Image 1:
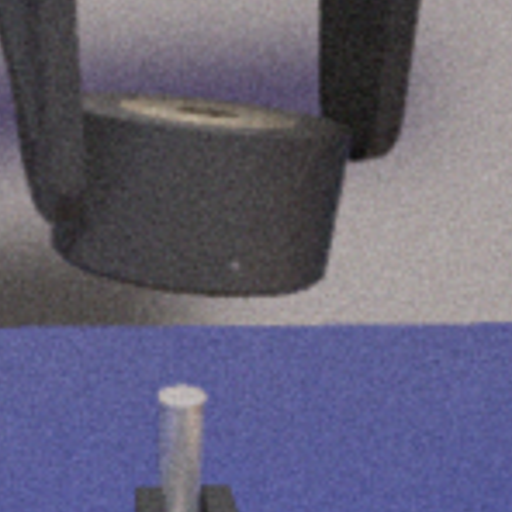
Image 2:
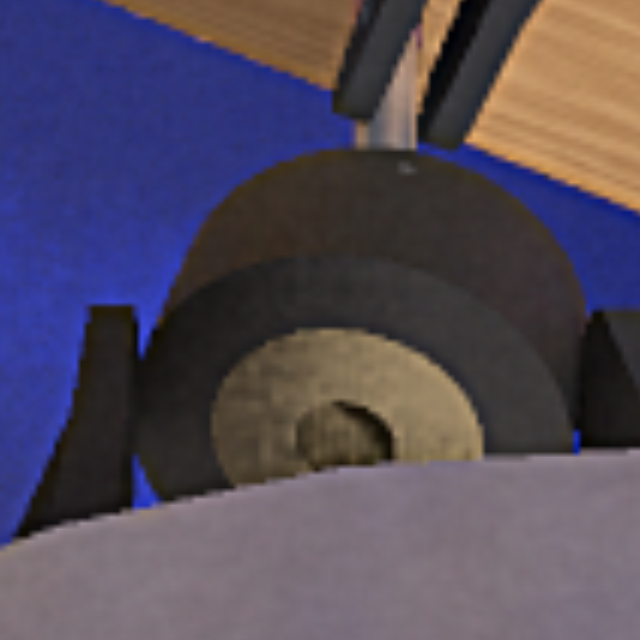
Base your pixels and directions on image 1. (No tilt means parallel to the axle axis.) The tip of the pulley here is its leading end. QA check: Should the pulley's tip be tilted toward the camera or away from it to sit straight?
The tip should be tilted 6° away from the camera.
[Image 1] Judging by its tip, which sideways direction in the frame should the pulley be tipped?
Right
